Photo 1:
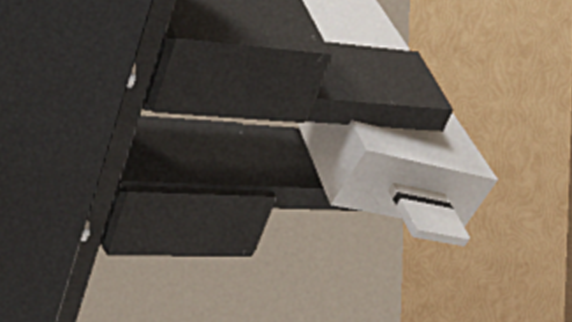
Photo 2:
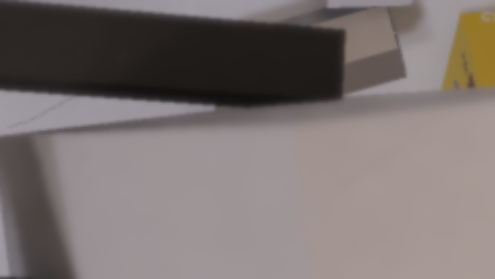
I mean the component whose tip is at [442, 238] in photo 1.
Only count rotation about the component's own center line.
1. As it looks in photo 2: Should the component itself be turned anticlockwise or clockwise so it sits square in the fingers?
clockwise
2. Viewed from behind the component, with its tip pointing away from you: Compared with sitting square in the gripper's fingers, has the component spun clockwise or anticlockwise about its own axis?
anticlockwise
